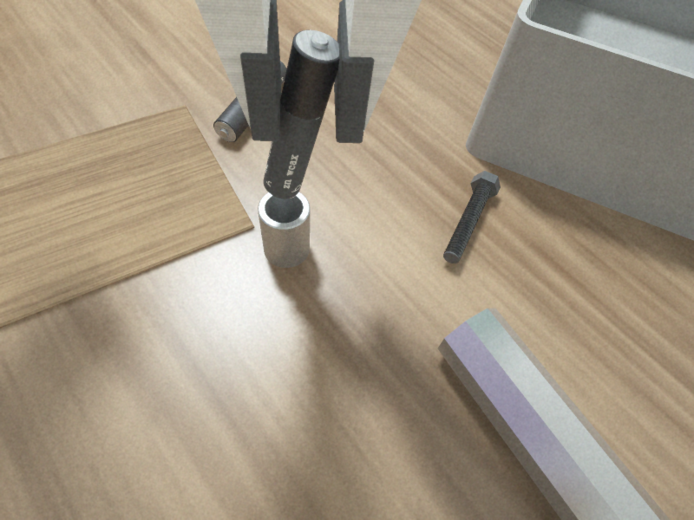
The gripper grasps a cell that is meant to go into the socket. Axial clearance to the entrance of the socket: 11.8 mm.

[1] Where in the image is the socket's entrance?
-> (284, 207)
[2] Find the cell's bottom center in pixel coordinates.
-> (281, 185)
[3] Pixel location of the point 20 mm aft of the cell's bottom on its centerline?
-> (295, 132)
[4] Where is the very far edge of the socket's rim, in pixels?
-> (282, 192)
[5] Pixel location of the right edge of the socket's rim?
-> (303, 206)
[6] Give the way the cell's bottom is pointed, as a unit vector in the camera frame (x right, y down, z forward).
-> [-0.28, 0.52, 0.81]
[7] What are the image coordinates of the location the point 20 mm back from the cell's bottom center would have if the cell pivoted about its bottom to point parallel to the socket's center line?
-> (278, 130)
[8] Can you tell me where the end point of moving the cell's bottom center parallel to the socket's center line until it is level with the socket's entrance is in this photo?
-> (283, 210)
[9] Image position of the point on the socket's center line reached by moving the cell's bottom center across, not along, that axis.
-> (282, 181)
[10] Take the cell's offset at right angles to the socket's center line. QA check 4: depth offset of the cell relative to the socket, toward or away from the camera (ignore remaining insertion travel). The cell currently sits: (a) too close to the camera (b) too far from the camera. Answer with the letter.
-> a
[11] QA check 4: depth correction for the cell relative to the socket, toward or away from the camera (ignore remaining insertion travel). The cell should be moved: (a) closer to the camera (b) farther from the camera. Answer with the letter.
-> b
